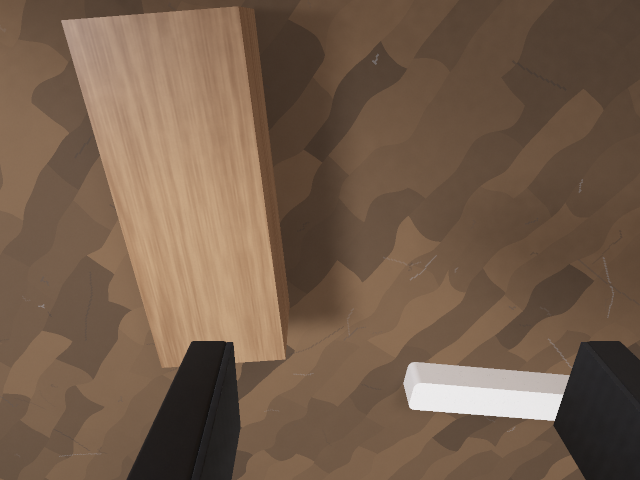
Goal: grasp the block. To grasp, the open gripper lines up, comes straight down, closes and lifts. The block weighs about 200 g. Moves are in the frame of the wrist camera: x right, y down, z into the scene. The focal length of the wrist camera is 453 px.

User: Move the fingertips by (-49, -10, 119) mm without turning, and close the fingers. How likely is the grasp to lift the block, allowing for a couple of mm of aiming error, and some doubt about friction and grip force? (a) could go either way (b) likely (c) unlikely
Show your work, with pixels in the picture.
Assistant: Open fingertips: (179, 282) and (326, 282)
Their height above the table: 16 mm
Way in: a finger hits the block at (164, 336).
Answer: c

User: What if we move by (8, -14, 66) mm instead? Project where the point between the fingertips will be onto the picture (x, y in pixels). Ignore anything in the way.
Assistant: (390, 286)

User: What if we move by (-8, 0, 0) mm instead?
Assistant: (365, 385)
